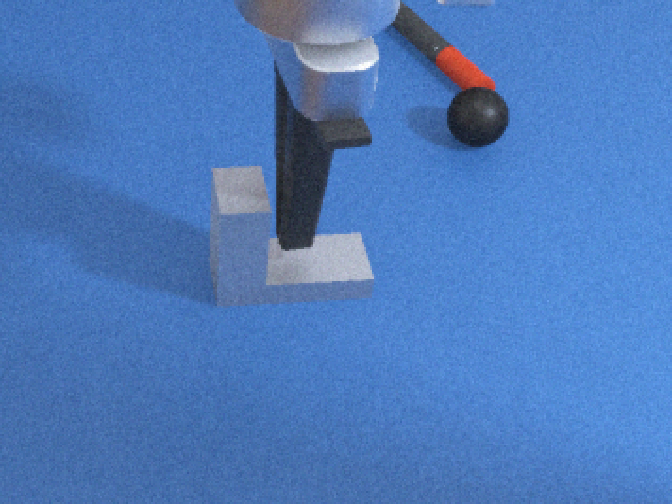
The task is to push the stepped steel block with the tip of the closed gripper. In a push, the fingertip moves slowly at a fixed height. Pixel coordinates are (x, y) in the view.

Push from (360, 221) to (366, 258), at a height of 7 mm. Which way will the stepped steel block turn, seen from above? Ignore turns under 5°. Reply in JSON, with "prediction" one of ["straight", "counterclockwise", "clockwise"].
{"prediction": "clockwise"}
